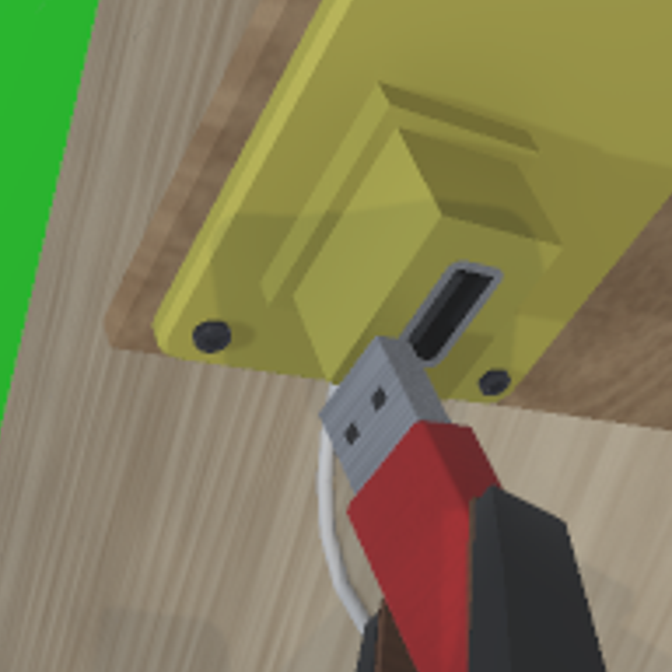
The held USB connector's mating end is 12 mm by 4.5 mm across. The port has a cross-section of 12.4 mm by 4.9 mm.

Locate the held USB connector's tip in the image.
(362, 376)
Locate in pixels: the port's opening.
(444, 316)
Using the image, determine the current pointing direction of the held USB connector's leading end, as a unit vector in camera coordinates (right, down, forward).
[-0.40, -0.80, 0.46]
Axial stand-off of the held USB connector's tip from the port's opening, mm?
1.8 mm
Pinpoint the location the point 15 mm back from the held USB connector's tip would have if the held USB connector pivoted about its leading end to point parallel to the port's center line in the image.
(410, 490)
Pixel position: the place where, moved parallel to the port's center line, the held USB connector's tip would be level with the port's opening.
(357, 364)
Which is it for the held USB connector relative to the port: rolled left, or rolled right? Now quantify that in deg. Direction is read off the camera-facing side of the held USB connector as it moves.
2.4 degrees right
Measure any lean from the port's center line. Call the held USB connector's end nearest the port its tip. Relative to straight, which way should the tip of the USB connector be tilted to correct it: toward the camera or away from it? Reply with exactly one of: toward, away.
away
